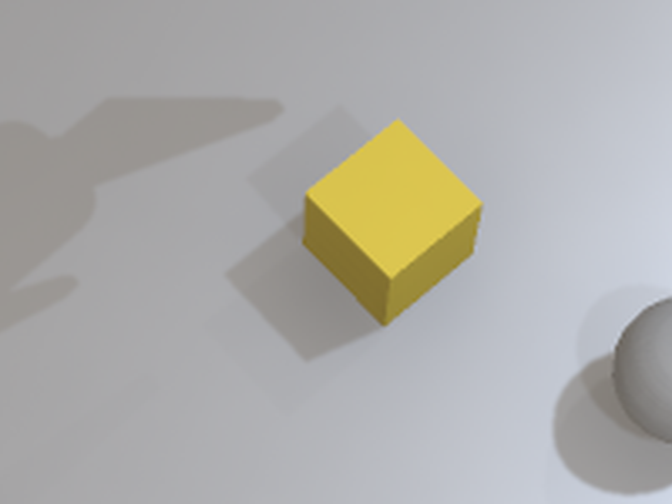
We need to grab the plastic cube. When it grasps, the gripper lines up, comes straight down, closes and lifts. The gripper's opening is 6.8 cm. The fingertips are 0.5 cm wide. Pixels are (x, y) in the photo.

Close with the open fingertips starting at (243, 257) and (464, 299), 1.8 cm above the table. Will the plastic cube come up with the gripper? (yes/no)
no
